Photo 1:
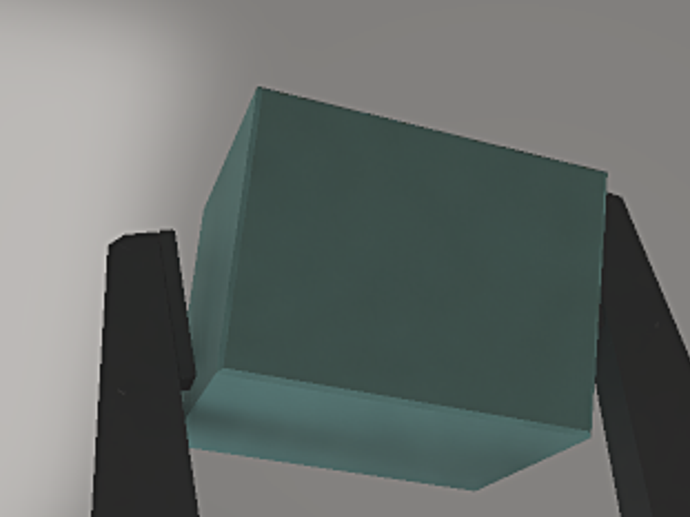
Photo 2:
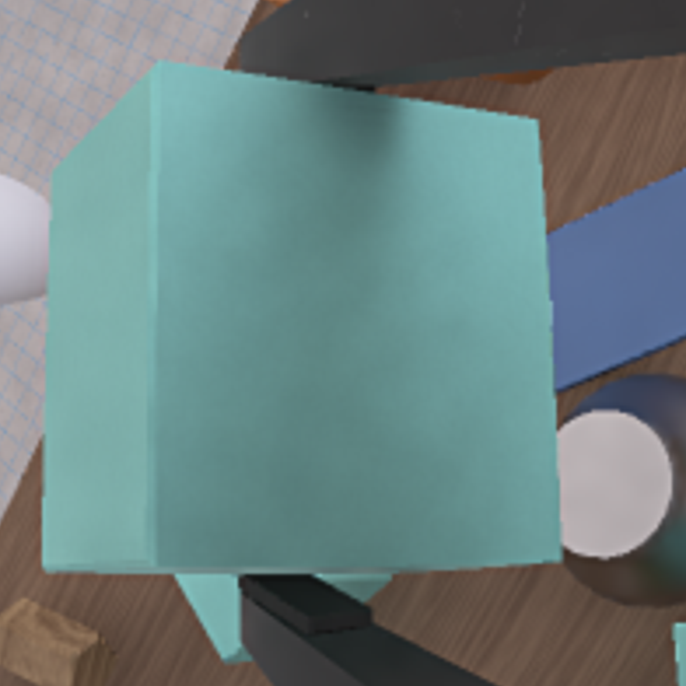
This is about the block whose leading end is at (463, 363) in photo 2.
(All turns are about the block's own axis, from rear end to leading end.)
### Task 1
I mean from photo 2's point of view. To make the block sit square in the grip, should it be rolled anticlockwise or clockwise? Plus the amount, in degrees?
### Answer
clockwise, 16.0°
